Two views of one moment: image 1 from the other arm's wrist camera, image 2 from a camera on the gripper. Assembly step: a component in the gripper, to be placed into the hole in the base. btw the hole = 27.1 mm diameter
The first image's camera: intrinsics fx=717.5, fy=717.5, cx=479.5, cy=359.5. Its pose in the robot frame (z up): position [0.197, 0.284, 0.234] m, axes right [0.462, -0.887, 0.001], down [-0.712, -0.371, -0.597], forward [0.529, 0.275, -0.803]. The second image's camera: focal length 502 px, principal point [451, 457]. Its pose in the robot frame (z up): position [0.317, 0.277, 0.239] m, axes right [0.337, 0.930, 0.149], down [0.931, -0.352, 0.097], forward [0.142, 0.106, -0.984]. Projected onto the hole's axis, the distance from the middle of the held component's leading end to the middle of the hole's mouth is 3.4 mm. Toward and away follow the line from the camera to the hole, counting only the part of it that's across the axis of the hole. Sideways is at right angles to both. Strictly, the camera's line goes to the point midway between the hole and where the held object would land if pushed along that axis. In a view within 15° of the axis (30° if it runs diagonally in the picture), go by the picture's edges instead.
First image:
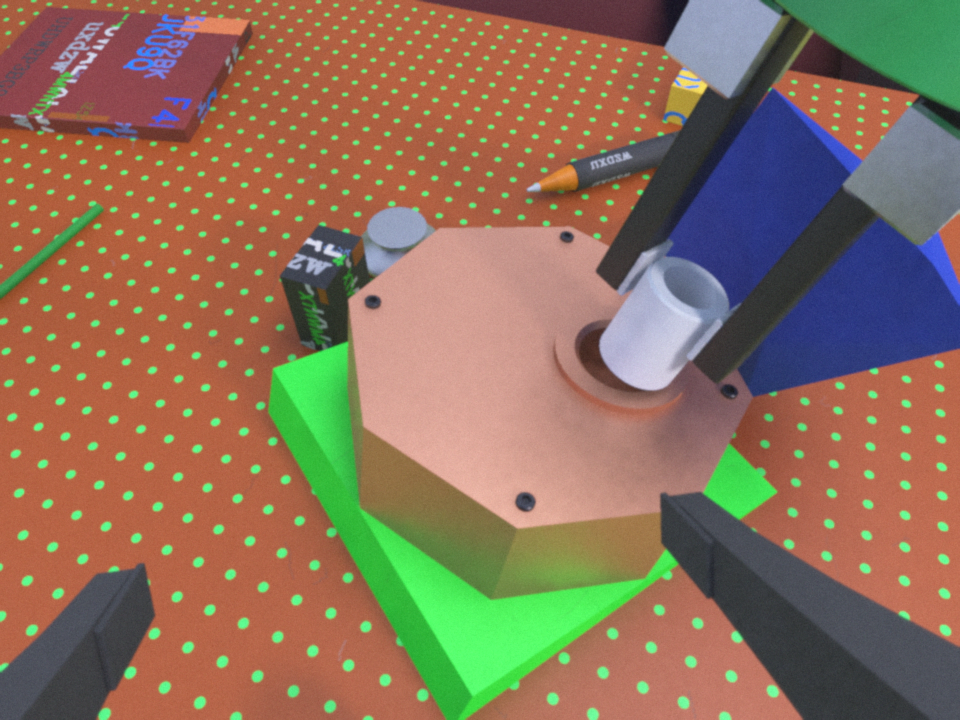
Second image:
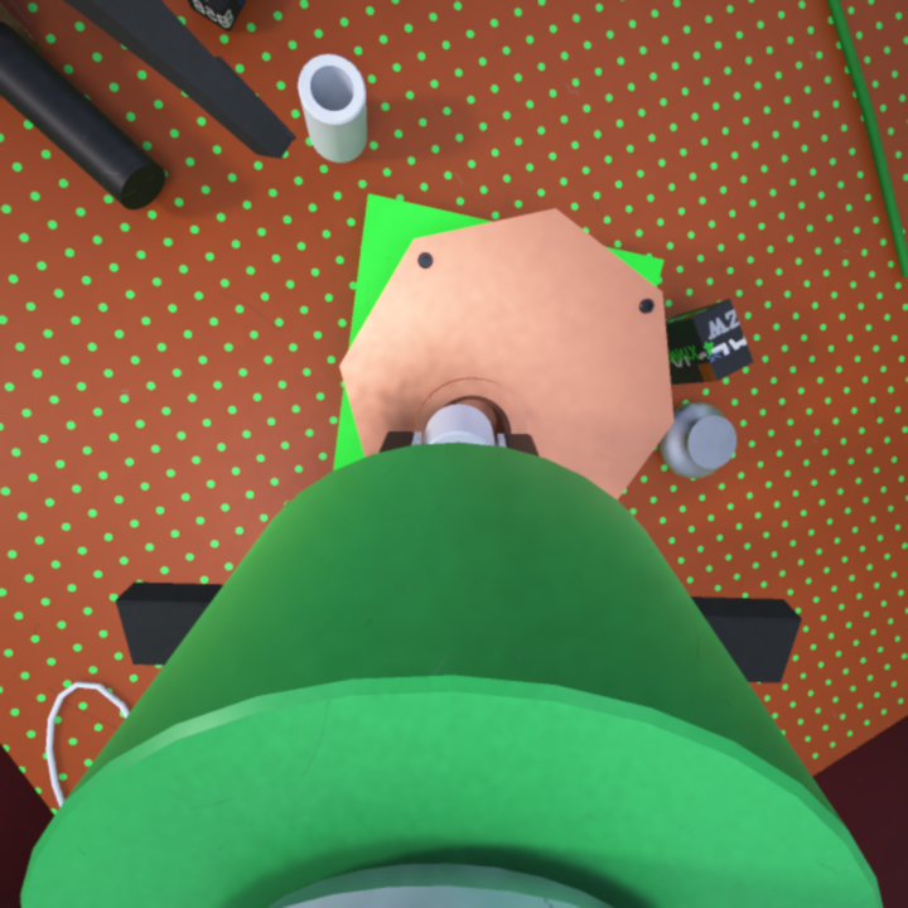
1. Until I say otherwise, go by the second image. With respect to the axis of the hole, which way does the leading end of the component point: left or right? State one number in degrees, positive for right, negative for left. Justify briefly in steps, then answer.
Leading end at [459, 437]
10 mm back along its center line: [458, 446]
If it were straight, that would be at [463, 443]
The difference has a component of 4.0 px left
At about 2.85 px/mm, that's 4.0 / 2.85 = 1.4 mm
Its back end leans asin(1.4 / 10) = 8° that way, so its leading end points right
Final answer: 8

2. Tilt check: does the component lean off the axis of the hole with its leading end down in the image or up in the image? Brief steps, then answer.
Leading end at [459, 437]
10 mm back along its center line: [458, 446]
If it were straight, that would be at [463, 443]
The difference has a component of 2.9 px down in the image
At about 2.79 px/mm, that's 2.9 / 2.79 = 1.0 mm
Its back end leans asin(1.0 / 10) = 6° that way, so its leading end points up in the image
Final answer: up

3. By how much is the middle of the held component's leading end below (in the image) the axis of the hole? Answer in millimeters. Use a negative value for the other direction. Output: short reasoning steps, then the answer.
Leading end at [459, 437], hole at [470, 436]
Gap along the axis ≈ 3.4 mm
Pushed straight in, it lands at [457, 435]
Its miss has a component of 1.7 px up in the image
Scale that way ≈ 2.61 px/mm
Offset = 1.7 / 2.61 = 0.7 mm
Final answer: -0.7
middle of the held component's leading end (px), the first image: [636, 357]
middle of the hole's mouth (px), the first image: [622, 354]
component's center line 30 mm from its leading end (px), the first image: [687, 290]
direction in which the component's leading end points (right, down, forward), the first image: [-0.31, 0.62, 0.72]
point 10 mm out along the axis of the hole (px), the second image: [475, 442]
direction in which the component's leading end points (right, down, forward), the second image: [0.02, -0.36, 0.93]
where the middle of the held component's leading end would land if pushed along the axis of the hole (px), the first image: [633, 364]

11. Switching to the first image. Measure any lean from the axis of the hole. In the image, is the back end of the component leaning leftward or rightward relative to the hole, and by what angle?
Rightward, 10°

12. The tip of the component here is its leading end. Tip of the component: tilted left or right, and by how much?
Left by 10°
